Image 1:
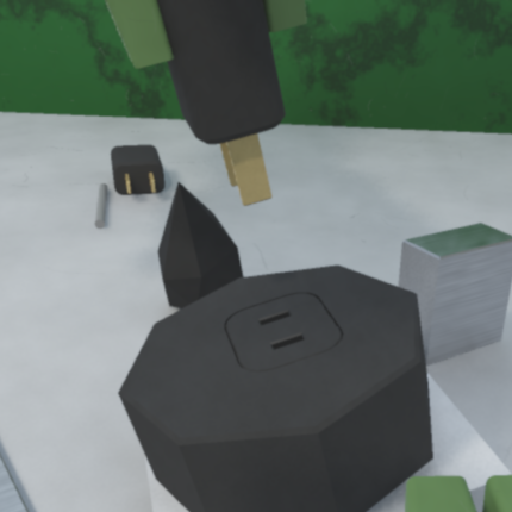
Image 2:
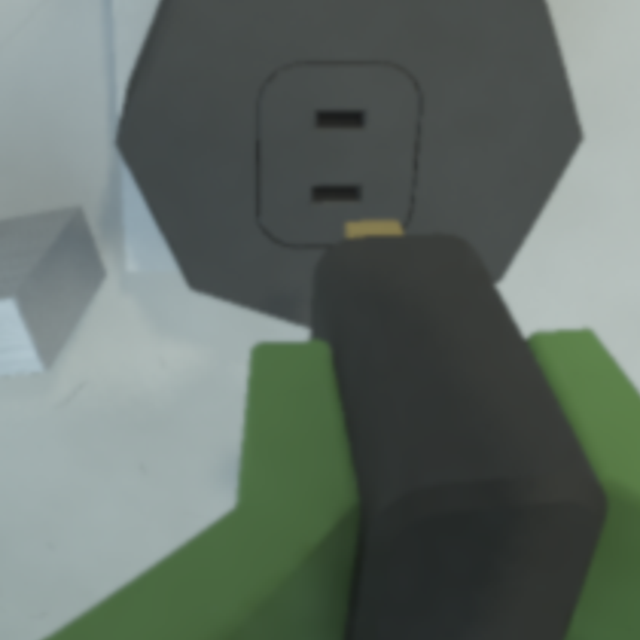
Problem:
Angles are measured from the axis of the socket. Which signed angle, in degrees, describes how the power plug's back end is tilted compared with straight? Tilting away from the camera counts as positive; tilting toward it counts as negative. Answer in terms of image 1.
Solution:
-1.9°
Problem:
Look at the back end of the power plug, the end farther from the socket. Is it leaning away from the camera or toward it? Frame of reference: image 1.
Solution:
Toward it
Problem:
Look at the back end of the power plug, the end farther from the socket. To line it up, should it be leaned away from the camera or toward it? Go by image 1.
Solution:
Away
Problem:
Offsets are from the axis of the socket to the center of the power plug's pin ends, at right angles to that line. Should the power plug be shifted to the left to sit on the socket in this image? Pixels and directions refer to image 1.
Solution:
Yes
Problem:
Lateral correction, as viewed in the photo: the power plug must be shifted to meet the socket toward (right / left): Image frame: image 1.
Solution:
Left
